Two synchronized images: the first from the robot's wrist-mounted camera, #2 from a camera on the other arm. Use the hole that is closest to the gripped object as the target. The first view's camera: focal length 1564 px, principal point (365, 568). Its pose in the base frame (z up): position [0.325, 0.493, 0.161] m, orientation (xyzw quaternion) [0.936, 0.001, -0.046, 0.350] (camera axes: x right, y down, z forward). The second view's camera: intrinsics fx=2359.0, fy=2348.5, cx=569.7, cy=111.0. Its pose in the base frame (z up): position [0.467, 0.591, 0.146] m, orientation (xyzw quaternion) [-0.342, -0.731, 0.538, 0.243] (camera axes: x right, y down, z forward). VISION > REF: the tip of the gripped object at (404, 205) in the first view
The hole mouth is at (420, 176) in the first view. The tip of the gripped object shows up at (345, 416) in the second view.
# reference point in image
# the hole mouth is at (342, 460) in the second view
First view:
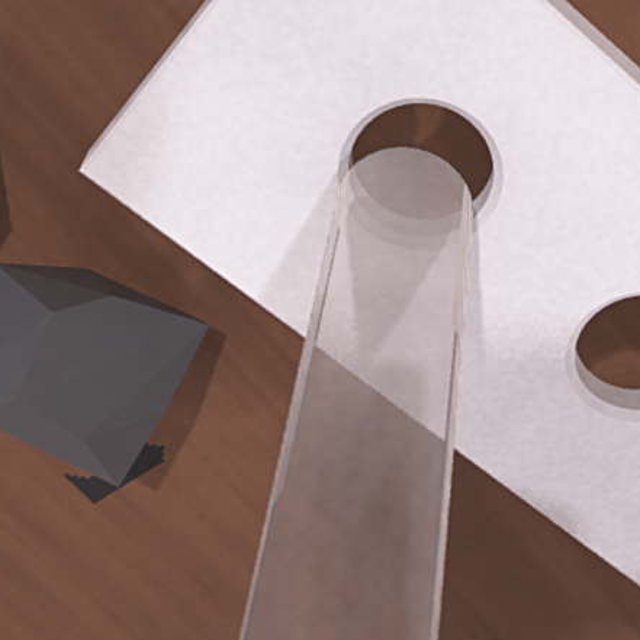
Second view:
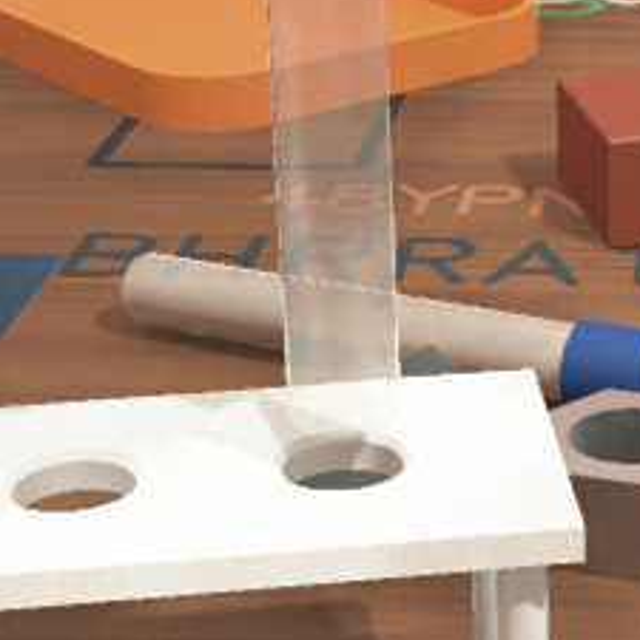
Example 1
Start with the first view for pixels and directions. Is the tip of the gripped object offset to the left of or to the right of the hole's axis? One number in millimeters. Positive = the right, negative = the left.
-0.9

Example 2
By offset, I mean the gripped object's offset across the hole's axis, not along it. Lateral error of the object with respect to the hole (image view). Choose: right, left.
Left

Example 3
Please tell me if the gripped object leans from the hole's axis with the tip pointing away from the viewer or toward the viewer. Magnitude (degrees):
0 degrees

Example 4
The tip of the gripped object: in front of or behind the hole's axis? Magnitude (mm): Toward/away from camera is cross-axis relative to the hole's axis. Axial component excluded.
0.5 mm behind
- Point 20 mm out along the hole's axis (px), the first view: (403, 301)
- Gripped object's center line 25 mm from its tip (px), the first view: (378, 377)
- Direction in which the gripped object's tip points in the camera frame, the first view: [0.09, -0.66, 0.75]
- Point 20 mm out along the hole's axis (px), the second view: (333, 277)
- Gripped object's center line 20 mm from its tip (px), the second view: (336, 232)
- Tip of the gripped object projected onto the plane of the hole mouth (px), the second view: (346, 455)
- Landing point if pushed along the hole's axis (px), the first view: (408, 180)
